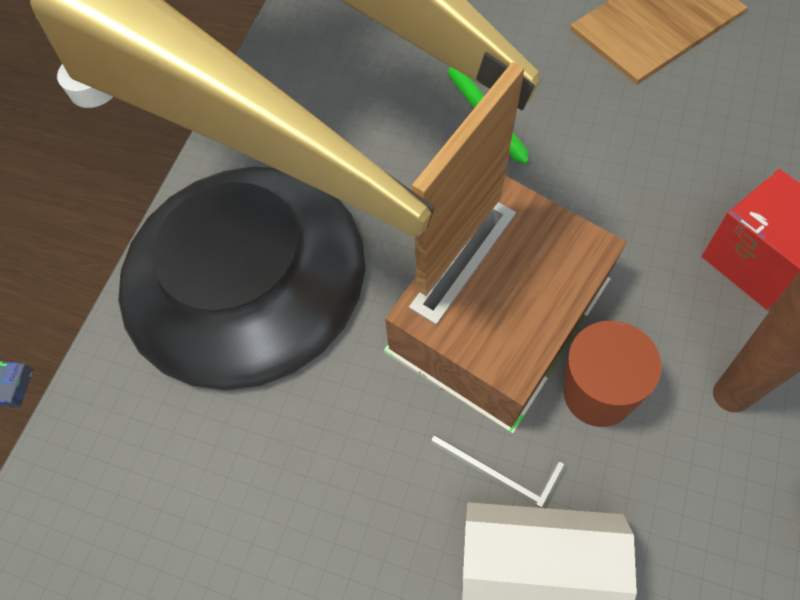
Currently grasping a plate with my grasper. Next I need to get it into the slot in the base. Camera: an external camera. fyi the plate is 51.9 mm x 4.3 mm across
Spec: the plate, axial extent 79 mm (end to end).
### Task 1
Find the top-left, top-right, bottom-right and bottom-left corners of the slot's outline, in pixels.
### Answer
[492, 208], [503, 214], [433, 311], [422, 304]

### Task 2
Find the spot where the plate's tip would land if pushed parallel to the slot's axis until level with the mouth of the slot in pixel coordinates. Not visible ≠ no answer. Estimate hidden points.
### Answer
[458, 256]

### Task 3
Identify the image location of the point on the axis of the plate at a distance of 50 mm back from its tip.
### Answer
[465, 177]

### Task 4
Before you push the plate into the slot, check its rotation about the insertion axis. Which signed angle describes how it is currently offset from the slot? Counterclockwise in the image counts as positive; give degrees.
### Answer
-2°

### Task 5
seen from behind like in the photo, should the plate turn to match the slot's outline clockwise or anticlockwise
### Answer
anticlockwise

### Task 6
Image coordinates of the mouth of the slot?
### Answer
[464, 258]

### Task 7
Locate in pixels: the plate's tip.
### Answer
[459, 243]

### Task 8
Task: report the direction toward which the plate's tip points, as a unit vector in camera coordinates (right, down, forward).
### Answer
[0.04, 0.36, 0.93]

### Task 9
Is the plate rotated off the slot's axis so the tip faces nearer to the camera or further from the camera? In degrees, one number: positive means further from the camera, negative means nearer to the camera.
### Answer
2

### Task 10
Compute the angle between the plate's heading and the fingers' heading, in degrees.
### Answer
82°

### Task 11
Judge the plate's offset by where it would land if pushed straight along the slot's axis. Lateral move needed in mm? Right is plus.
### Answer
2.3 mm

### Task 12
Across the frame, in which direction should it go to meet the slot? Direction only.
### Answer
right

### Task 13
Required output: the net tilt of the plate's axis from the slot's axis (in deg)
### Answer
2°
